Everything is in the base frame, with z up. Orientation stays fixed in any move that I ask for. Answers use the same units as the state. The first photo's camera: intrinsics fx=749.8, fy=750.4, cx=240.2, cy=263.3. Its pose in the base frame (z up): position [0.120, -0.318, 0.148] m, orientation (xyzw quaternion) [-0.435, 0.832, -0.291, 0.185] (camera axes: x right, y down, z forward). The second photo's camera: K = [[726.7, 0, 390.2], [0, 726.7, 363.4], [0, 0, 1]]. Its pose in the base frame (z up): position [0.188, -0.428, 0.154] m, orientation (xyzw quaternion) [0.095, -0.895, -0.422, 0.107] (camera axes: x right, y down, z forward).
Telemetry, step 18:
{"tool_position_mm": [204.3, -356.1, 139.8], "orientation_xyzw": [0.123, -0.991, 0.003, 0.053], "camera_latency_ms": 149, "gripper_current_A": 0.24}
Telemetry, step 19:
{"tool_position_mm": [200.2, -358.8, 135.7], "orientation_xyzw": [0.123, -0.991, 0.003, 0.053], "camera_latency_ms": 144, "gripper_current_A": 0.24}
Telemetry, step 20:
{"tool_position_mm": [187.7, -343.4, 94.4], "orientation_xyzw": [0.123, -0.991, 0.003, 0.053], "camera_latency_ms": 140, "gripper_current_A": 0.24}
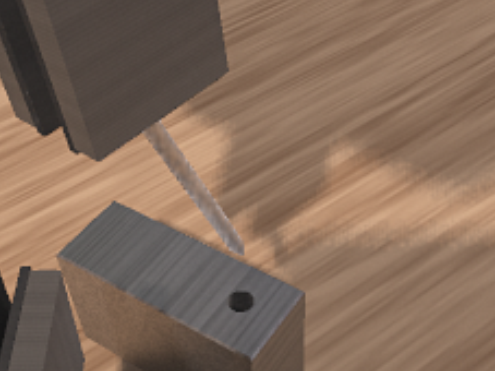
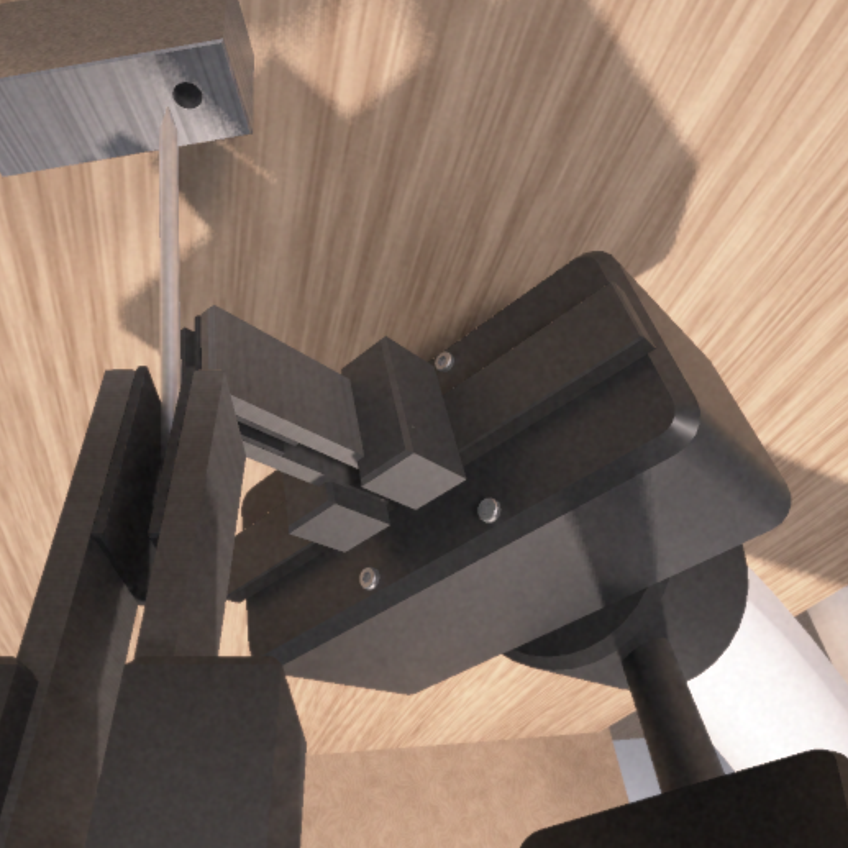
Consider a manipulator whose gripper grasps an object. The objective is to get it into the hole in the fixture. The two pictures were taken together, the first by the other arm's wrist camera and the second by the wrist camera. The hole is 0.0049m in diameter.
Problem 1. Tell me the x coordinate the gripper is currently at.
187.7
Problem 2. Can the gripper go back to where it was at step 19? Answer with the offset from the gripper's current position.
[12.5, -15.4, 41.3]
